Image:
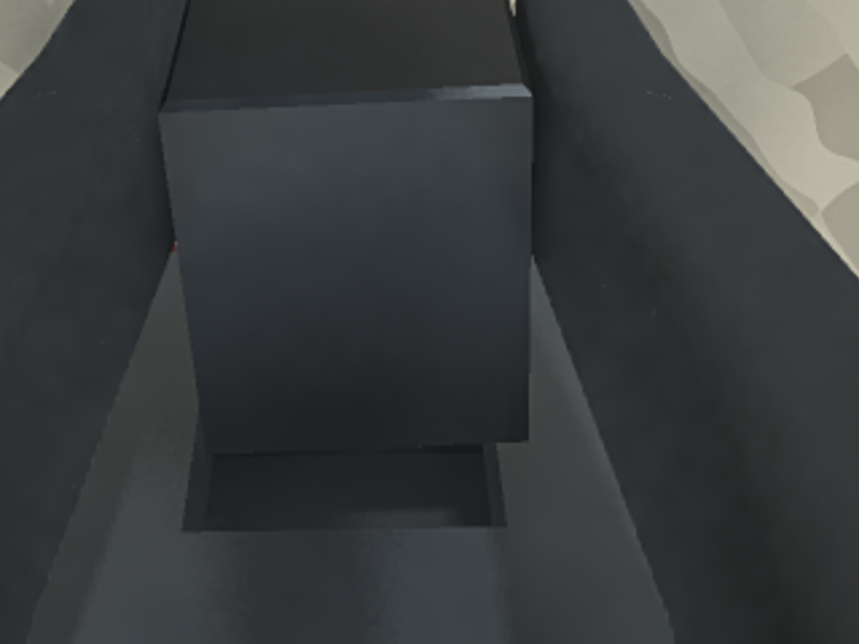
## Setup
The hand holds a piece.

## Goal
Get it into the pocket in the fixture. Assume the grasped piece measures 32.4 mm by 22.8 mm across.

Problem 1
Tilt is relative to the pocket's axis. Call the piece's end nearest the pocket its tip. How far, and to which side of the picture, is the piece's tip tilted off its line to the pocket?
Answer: 1.7° to the right

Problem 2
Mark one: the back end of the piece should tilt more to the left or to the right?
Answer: right

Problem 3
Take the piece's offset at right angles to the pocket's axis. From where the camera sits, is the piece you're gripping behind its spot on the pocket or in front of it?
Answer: In front

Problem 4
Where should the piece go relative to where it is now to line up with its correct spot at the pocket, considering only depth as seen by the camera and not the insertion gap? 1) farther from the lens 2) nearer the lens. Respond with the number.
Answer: 1

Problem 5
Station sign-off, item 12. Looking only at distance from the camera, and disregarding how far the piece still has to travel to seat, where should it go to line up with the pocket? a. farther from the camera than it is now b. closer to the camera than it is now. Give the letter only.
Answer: a

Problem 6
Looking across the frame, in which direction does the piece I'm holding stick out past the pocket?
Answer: To the right.
